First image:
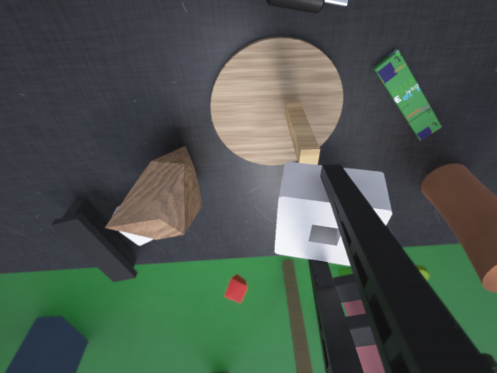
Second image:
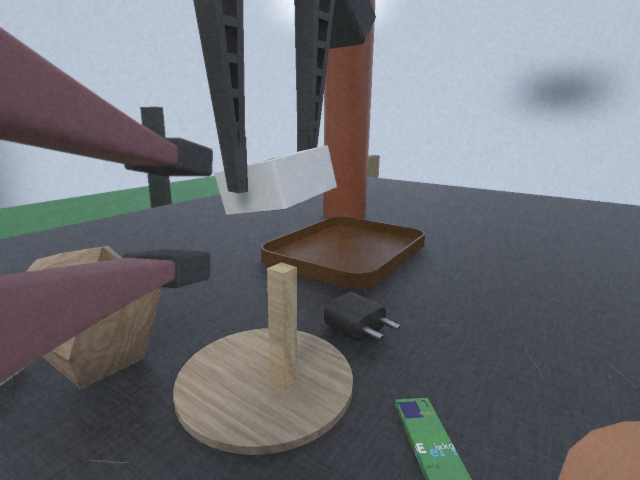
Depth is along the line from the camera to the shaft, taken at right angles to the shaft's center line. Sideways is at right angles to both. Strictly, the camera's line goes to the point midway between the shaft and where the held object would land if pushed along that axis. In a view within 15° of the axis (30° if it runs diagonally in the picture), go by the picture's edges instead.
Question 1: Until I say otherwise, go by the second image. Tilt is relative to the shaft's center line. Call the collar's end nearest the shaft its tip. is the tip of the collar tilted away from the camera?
no
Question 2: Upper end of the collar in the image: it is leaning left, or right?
left
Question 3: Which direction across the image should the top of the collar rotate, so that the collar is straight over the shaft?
Right
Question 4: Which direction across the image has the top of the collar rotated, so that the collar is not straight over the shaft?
Left
